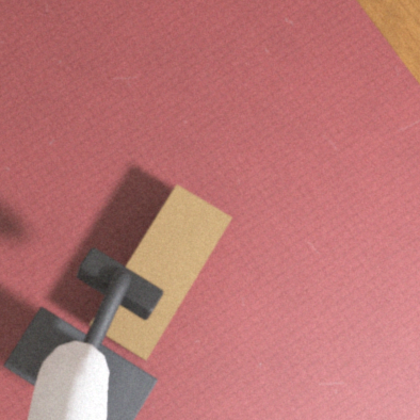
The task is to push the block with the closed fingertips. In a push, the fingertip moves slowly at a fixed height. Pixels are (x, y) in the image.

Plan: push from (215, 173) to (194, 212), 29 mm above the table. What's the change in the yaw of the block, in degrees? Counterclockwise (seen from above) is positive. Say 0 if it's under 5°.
0
